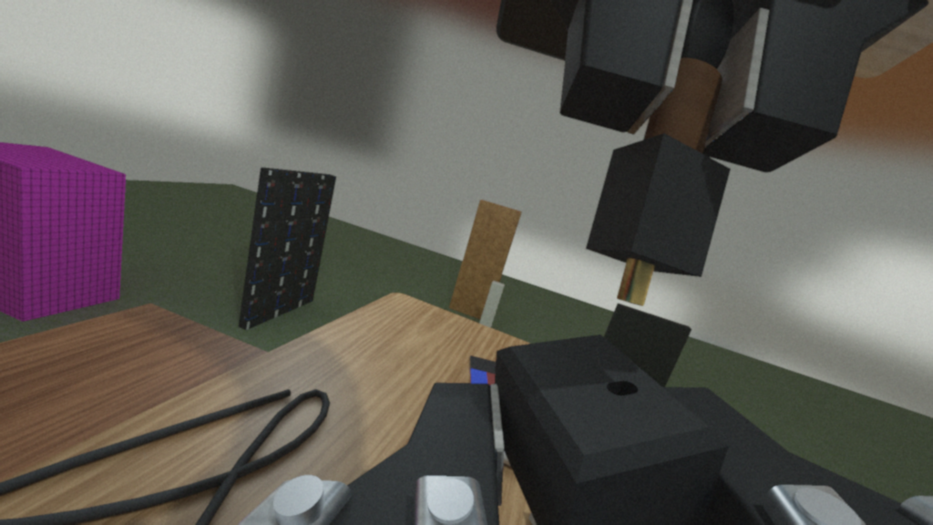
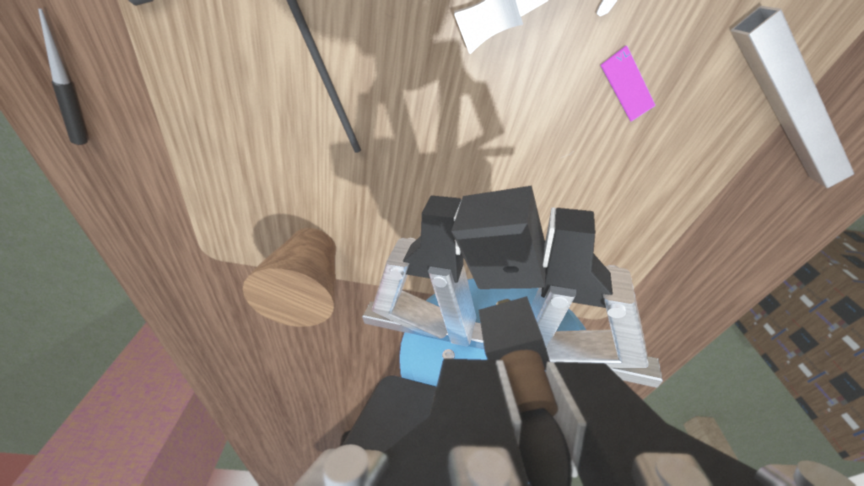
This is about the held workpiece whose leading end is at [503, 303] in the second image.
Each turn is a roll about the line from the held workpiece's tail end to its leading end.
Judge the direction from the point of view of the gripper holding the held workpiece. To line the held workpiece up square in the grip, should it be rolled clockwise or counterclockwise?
Clockwise
